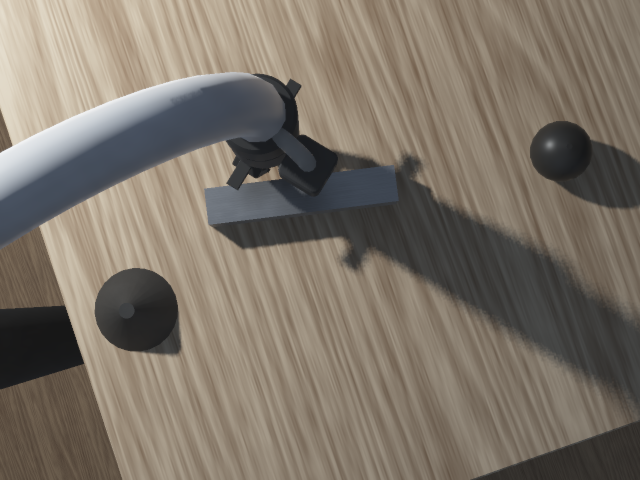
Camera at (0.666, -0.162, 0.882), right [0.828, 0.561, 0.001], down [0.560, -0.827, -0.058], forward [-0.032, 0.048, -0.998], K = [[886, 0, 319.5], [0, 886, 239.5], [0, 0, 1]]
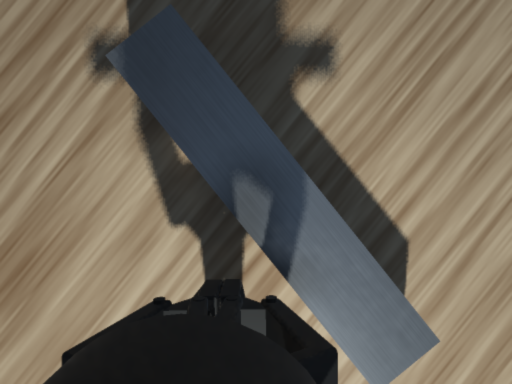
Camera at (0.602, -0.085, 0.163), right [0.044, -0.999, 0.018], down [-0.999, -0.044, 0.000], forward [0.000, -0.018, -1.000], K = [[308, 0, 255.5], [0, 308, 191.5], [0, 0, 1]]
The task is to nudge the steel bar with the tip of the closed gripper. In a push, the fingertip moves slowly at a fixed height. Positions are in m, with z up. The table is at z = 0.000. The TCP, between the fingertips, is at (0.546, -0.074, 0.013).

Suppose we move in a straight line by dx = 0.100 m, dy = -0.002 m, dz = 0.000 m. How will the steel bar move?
It slides, and turns clockwise by about 20° (seen from above).
